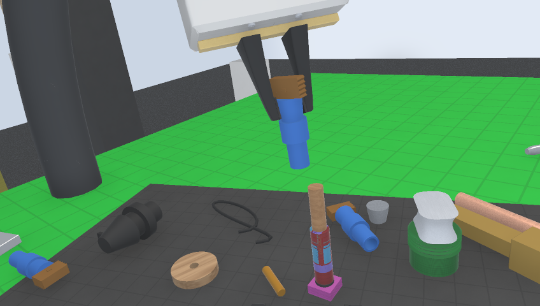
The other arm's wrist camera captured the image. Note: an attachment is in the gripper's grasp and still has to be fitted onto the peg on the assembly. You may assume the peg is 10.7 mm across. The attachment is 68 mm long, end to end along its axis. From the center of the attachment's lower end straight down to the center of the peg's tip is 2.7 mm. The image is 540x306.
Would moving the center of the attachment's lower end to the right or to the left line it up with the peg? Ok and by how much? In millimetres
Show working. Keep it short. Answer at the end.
Bottom at x=300, y=165, peg at x=315, y=186
Gap along the axis ≈ 2.7 mm
Pushed straight on, it lands at x=300, y=168
Its miss has a component of 12.9 px to the left
Scale that way ≈ 1.38 px/mm
Offset = 12.9 / 1.38 = 9.3 mm
Answer: right, 9.3 mm
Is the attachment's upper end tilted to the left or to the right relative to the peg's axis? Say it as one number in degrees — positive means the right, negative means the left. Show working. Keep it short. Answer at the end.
Bottom at x=300, y=165
50 mm back along its center line: x=289, y=102
If it were straight, that would be at x=293, y=101
The difference has a component of 3.4 px to the left
At about 1.39 px/mm, that's 3.4 / 1.39 = 2.4 mm
Its upper end leans asin(2.4 / 50) = 3° that way, so its bottom points to the right
Answer: -3
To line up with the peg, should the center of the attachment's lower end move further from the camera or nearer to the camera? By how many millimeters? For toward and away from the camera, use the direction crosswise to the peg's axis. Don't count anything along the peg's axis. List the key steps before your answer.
Bottom at x=300, y=165, peg at x=315, y=186
Gap along the axis ≈ 2.7 mm
Pushed straight on, it lands at x=300, y=168
Its miss has a component of 19.3 px further from the camera
Scale that way ≈ 0.59 px/mm
Offset = 19.3 / 0.59 = 32.7 mm
Answer: nearer, 32.7 mm
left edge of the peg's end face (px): x=307, y=187
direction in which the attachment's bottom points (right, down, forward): [0.18, 0.92, 0.34]
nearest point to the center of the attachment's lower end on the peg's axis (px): x=315, y=183
